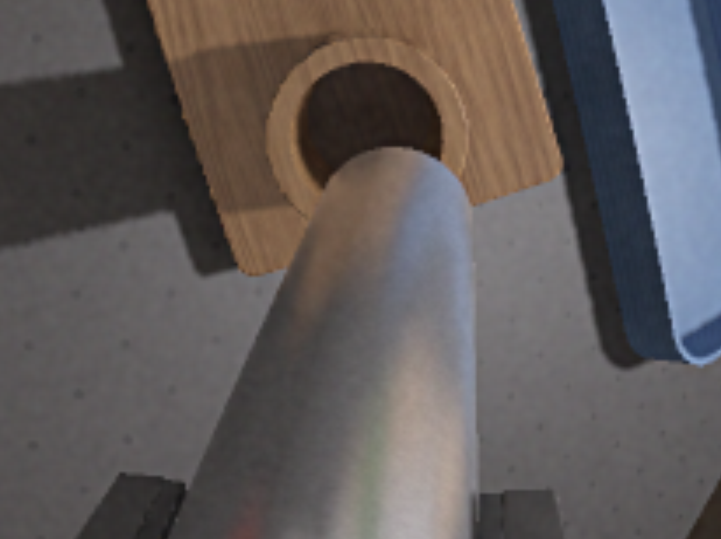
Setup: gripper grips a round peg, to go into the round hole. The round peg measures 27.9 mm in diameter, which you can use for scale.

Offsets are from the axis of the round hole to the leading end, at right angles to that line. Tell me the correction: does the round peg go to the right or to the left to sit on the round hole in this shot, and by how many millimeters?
To the left, 5 millimeters
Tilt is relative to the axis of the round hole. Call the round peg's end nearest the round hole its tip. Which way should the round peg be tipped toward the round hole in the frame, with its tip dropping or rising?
dropping
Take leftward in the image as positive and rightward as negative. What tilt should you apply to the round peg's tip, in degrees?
5°
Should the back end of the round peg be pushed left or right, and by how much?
Right, 5°
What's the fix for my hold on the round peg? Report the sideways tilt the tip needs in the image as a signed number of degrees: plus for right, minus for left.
-5°
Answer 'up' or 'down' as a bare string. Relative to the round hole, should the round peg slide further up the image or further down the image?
up
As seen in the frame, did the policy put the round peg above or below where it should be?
Below
